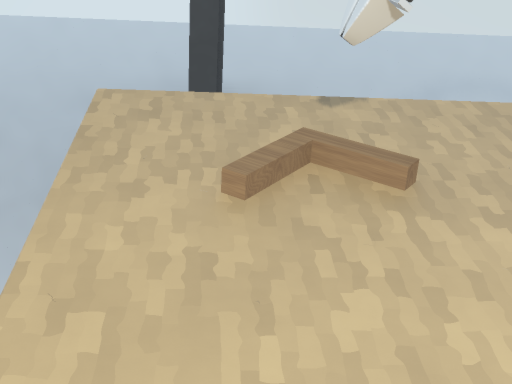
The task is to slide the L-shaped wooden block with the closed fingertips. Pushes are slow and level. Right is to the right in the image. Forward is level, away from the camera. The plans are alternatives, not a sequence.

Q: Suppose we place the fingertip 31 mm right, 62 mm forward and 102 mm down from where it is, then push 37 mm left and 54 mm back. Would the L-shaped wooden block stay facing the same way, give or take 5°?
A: Yes.

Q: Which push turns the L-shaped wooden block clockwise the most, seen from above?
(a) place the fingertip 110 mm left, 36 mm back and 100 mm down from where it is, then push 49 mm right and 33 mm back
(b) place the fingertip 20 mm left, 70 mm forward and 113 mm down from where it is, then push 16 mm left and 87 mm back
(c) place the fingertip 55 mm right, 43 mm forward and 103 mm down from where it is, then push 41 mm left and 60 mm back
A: (c)

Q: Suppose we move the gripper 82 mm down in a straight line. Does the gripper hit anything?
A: No

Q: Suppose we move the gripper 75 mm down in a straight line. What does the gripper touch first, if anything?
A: Nothing

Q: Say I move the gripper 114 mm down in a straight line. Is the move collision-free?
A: No
